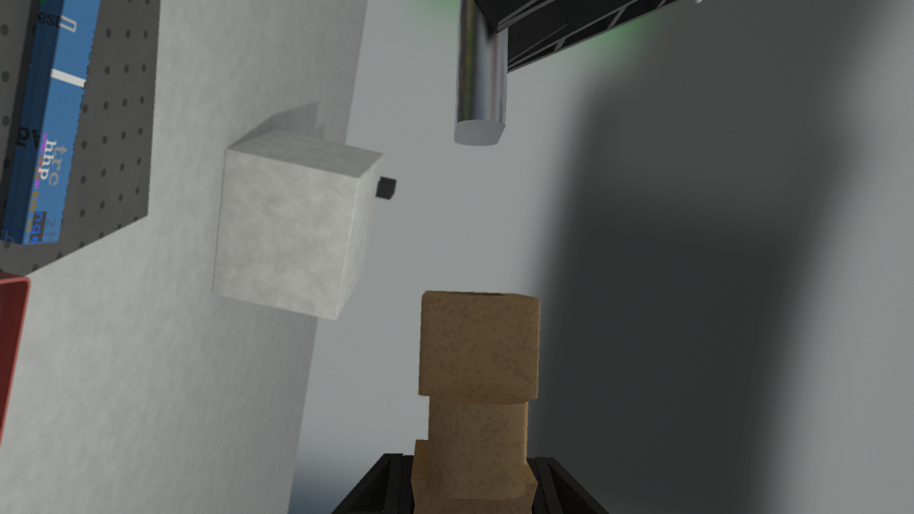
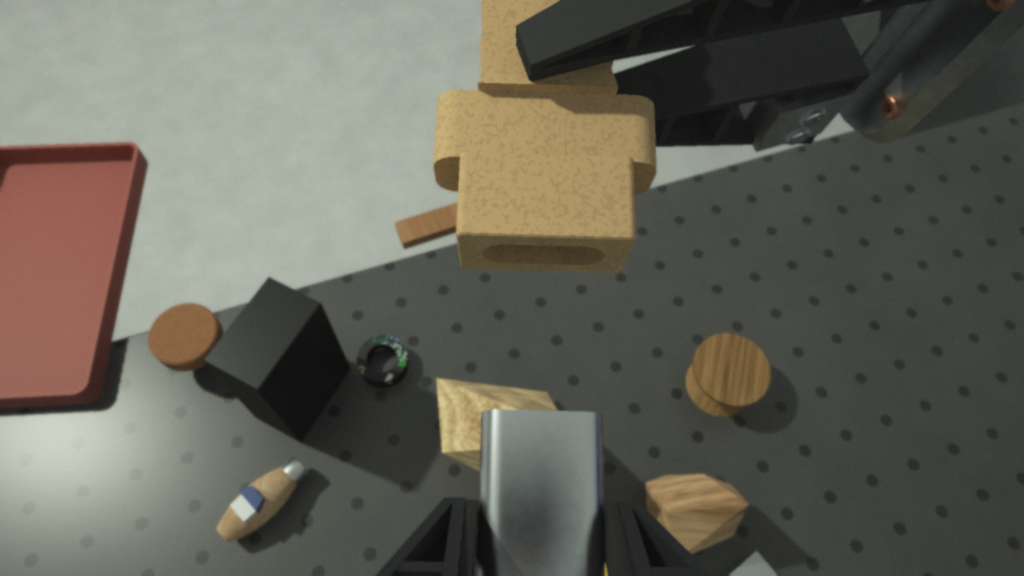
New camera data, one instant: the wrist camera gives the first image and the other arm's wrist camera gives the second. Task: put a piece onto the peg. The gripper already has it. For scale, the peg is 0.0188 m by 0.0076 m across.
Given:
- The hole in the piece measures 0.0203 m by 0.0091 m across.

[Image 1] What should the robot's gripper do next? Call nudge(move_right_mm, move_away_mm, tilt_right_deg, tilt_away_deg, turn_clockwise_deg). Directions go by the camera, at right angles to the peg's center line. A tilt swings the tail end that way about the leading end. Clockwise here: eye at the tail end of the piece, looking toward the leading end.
nudge(-0.4, -0.1, 0, 0, 0)
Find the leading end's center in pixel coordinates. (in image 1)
(475, 293)
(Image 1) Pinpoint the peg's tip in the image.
(478, 134)
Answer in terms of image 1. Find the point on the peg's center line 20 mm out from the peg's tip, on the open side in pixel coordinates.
(474, 256)
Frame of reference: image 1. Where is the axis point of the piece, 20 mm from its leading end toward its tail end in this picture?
(471, 417)
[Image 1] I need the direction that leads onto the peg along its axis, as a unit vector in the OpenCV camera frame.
[0.03, -1.00, 0.03]
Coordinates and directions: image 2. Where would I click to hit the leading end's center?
(543, 255)
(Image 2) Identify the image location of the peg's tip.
(541, 413)
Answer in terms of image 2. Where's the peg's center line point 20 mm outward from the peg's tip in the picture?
(543, 291)
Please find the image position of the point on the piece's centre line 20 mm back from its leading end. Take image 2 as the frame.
(544, 147)
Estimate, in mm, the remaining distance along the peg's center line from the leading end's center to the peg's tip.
26.1 mm
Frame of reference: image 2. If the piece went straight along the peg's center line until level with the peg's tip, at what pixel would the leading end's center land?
(541, 413)
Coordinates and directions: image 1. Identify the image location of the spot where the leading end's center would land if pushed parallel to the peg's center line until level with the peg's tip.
(480, 134)
